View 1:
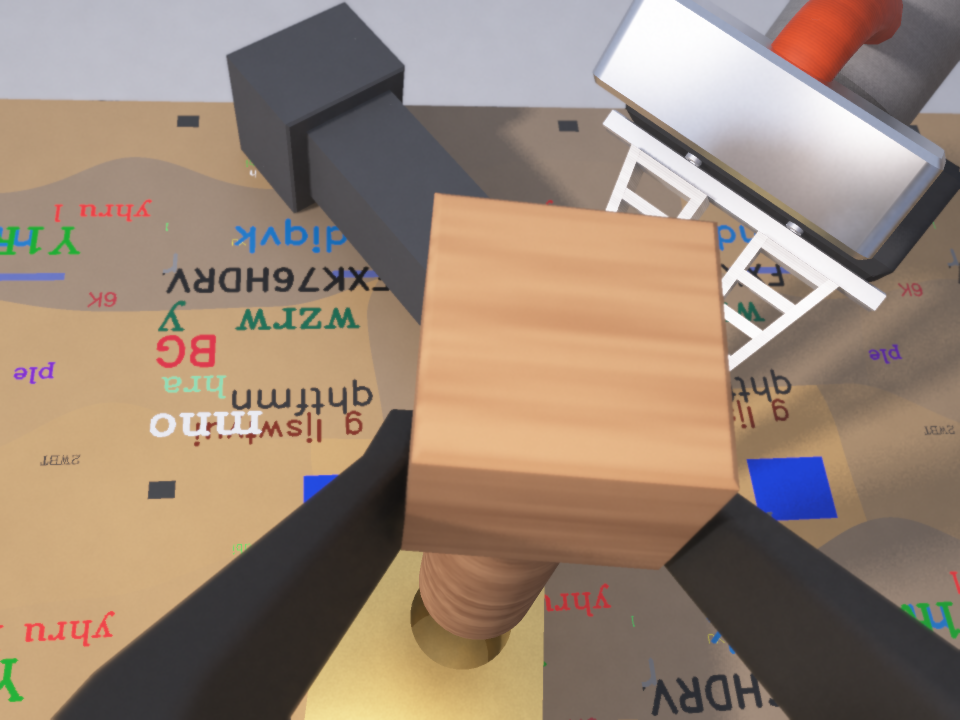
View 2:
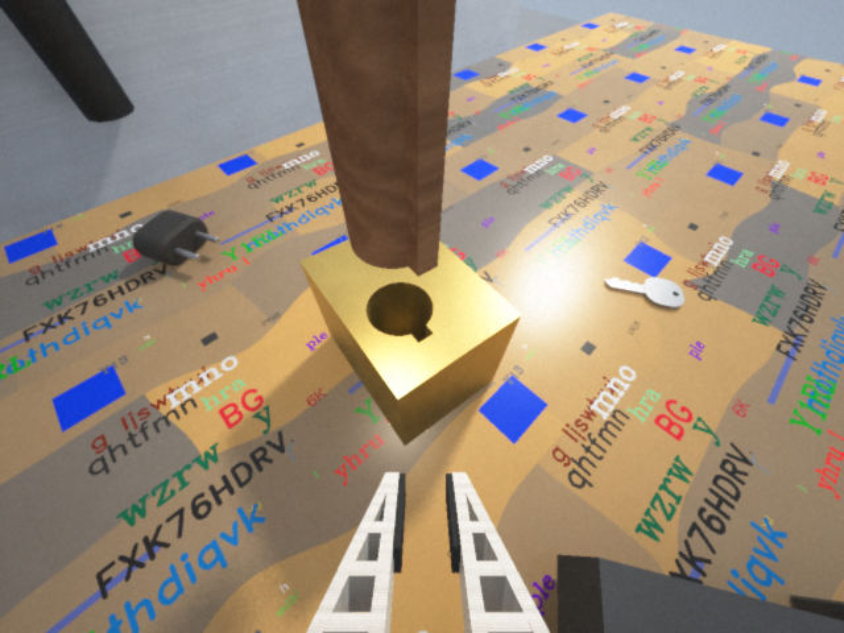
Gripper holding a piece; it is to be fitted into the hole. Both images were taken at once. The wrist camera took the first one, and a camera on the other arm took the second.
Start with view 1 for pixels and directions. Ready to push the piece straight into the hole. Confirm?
Yes. It's lined up and straight, so push it straight in.
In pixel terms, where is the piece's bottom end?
(477, 580)
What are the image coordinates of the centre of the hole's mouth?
(461, 616)
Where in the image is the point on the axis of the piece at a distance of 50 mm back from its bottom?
(504, 512)
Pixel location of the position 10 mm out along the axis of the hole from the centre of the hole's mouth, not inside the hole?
(465, 607)
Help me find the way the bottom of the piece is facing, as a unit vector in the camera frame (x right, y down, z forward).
[-0.11, 0.46, 0.88]
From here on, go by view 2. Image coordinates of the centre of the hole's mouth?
(399, 307)
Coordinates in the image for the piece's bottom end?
(393, 237)
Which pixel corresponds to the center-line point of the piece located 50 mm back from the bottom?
(378, 37)
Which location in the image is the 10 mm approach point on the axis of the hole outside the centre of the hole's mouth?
(398, 292)
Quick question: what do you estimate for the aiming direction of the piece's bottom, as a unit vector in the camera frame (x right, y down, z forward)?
[-0.01, 0.58, 0.81]
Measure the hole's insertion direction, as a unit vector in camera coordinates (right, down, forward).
[-0.01, 0.58, 0.82]
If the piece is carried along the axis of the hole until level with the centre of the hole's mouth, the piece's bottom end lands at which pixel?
(399, 307)
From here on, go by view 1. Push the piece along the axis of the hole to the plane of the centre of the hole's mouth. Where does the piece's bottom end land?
(461, 616)
